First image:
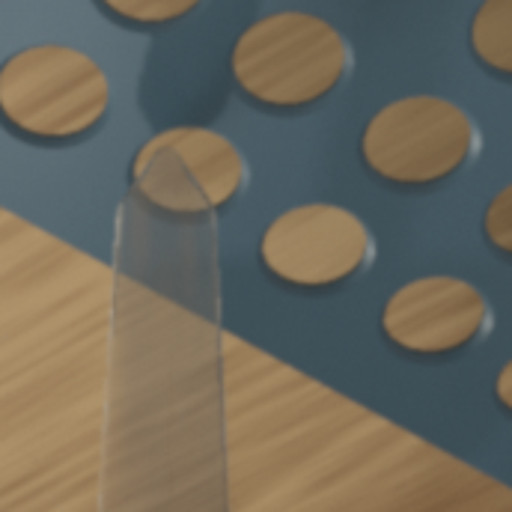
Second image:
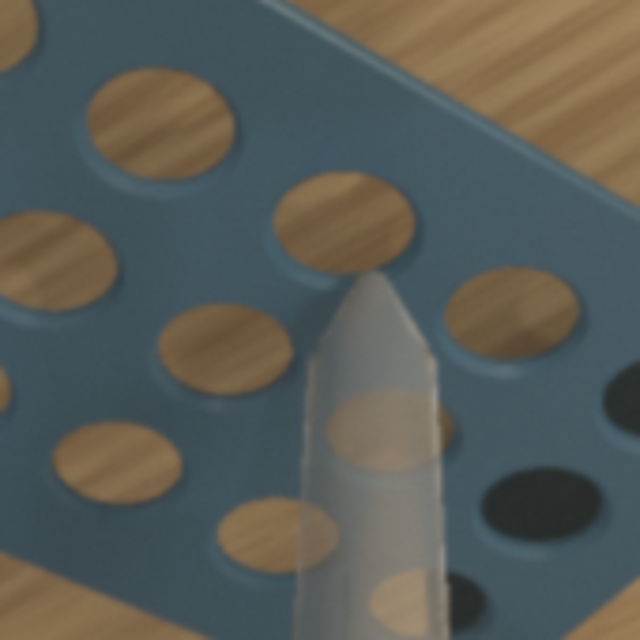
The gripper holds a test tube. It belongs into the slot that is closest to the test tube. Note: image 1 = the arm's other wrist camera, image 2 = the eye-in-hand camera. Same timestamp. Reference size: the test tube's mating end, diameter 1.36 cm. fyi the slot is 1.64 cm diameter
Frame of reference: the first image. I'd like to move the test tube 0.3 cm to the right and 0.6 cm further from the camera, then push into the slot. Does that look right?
Yes. It's already straight, so go ahead.
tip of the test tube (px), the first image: (166, 155)
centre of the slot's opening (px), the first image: (188, 177)
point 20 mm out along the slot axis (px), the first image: (190, 285)
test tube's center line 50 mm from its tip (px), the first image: (164, 495)
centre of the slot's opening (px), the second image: (343, 233)
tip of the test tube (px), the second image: (372, 282)
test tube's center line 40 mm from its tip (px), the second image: (370, 628)
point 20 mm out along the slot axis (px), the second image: (339, 378)
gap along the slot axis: 0.2 cm
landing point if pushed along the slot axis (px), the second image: (372, 269)
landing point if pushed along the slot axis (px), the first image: (166, 146)
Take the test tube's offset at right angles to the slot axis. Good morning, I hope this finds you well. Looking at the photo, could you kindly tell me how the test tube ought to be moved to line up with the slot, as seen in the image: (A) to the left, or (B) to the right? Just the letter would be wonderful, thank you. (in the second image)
A
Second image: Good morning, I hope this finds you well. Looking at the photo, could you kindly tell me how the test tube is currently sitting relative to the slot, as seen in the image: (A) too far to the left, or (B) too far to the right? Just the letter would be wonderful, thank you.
B
